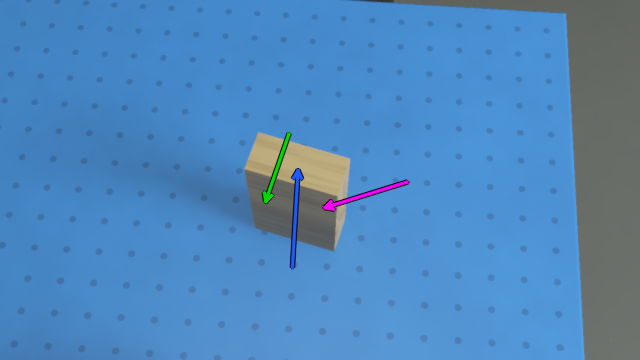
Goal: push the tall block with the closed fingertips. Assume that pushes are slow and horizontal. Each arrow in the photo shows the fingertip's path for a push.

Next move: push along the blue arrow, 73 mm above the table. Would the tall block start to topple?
Yes
